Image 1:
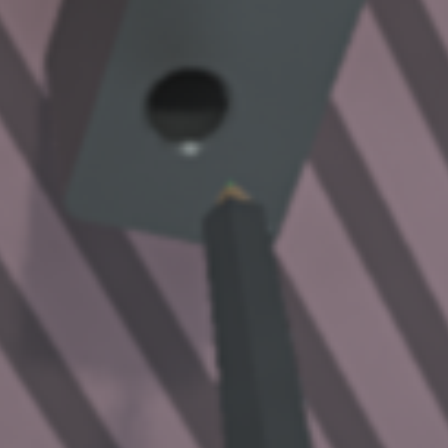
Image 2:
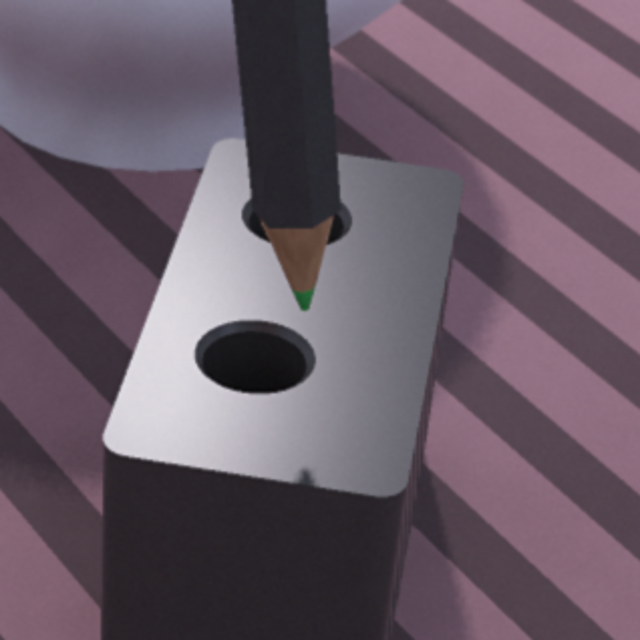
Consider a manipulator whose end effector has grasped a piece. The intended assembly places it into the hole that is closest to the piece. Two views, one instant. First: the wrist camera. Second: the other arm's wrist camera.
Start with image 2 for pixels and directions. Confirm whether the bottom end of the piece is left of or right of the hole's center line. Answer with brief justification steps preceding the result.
Leading end at (305, 309), hole at (255, 356)
Gap along the axis ≈ 11.3 mm
Pushed straight in, it lands at (297, 388)
Its miss has a component of 45.2 px right
Scale that way ≈ 8.6 px/mm
Offset = 45.2 / 8.6 = 5.3 mm
So: Right
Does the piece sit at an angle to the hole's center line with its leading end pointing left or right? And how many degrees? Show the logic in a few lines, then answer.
Leading end at (305, 309)
30 mm back along its center line: (284, 61)
If it were straight, that would be at (326, 74)
The difference has a component of 43.3 px left
At about 9.7 px/mm, that's 43.3 / 9.7 = 4.5 mm
Its tail end leans asin(4.5 / 30) = 9° that way, so its leading end points right
So: 9 degrees right
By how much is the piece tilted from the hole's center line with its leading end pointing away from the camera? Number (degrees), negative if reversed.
-5
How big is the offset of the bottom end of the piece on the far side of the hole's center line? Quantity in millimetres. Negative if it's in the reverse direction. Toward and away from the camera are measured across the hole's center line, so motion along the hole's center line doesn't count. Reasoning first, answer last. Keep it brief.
Image 2: leading end at (305, 309), hole at (255, 356)
Image 1: leading end at (230, 187), hole at (188, 110)
Let g be the gap along the axis, d the offset away from image 2's camera, and s the offset to the right in image 2
s ≈ 5.3 mm
In image 2 it looks 5.7 mm out along the axis: 0.79 g + 0.61 d - 0.01 s = 5.7
In image 1 it looks 11.9 mm out along the axis: 0.5 g - 0.77 d + 0.41 s = 11.9
Solving: g = 11.3 mm, d = -5.3 mm
So: -5.3
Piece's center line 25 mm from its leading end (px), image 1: (243, 274)
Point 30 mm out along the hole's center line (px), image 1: (227, 223)
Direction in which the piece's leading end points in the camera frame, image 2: [0.08, 0.83, 0.55]
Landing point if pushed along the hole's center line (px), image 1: (215, 146)
